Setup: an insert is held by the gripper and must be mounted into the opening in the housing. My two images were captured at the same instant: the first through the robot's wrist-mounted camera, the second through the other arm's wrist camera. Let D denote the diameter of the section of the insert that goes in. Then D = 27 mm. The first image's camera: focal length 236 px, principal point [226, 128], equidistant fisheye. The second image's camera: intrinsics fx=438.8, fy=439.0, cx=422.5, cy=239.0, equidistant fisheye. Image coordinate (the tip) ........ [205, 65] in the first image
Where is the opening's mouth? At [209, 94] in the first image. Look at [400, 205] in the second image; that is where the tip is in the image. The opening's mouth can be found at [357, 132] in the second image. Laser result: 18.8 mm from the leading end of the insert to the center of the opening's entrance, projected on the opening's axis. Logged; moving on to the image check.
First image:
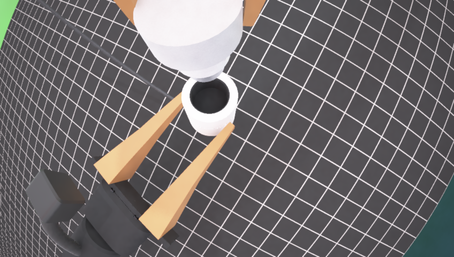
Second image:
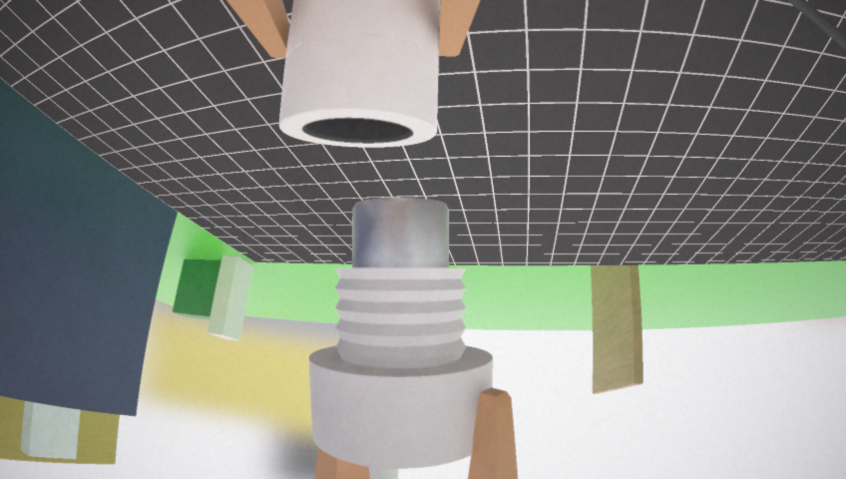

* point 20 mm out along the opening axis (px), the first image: [208, 83]
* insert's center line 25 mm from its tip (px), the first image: [199, 46]
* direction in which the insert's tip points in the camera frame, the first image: [0.06, 0.22, 0.97]
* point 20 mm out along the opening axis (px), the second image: [354, 206]
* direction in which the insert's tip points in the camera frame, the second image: [0.00, -1.00, 0.07]
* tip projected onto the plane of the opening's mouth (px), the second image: [403, 139]
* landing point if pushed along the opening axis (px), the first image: [206, 77]
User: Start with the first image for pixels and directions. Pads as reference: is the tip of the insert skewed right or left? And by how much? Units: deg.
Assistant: 5° right
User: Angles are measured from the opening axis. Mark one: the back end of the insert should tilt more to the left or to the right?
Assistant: right
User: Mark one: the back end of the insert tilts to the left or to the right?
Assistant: left
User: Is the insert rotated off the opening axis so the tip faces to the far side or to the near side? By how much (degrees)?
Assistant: 2° to the far side
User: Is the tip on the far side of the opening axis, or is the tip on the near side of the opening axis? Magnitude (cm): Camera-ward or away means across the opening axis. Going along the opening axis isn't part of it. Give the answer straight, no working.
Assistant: 1.5 cm to the far side
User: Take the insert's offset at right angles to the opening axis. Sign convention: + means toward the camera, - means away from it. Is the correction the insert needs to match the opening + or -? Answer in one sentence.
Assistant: The correction is +.
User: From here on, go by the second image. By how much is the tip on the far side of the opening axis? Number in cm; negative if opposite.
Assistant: +0.7
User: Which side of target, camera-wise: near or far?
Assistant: Far.
